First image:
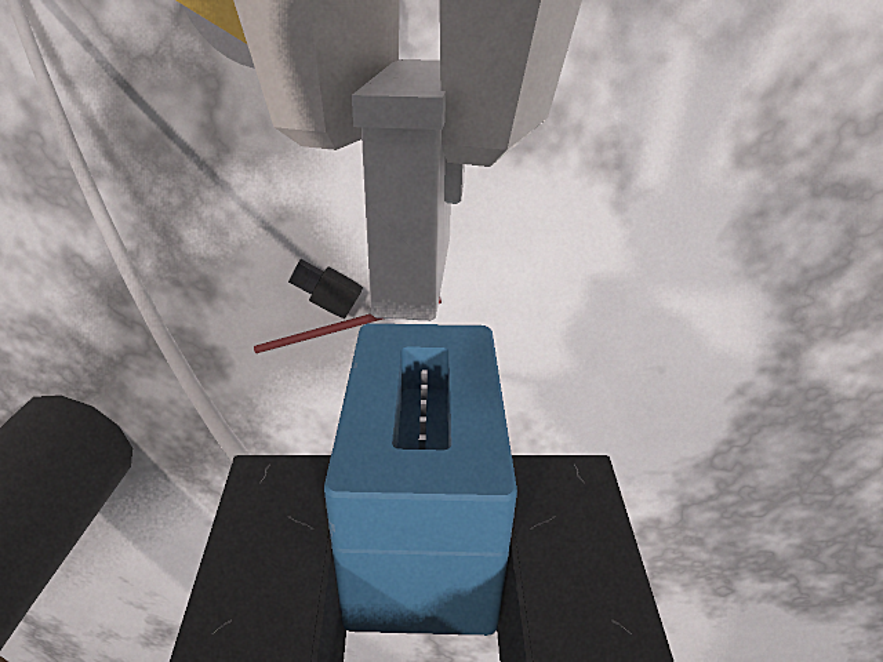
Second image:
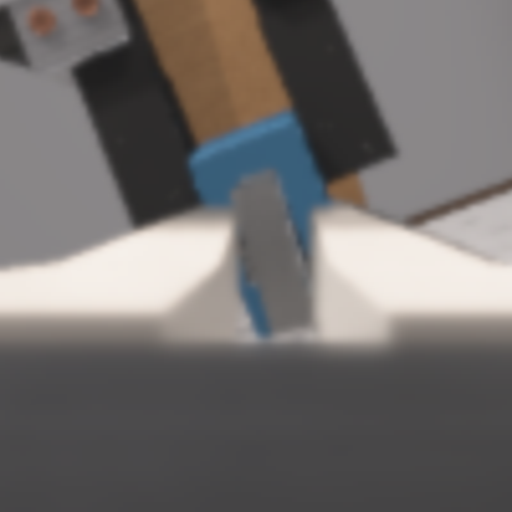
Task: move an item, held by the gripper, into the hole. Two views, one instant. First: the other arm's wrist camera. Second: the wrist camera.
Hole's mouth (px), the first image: [423, 392]
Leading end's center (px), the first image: [415, 273]
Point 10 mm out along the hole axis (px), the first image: [424, 319]
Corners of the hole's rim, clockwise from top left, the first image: [401, 346], [448, 347], [451, 450], [391, 449]
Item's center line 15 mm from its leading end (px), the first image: [415, 109]
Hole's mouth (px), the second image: [277, 230]
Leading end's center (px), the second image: [274, 232]
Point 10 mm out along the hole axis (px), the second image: [276, 242]
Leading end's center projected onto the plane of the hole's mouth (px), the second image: [275, 213]
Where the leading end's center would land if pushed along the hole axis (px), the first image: [416, 405]
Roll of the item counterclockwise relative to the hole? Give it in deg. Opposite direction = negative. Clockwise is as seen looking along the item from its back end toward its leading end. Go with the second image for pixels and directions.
-5
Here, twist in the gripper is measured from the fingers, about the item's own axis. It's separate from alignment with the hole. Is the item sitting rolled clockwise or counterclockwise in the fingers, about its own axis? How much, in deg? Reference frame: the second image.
Counterclockwise, 17 deg
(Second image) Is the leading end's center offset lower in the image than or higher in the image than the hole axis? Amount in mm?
Higher, 3 mm
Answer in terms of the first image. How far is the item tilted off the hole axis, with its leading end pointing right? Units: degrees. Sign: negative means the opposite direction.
0
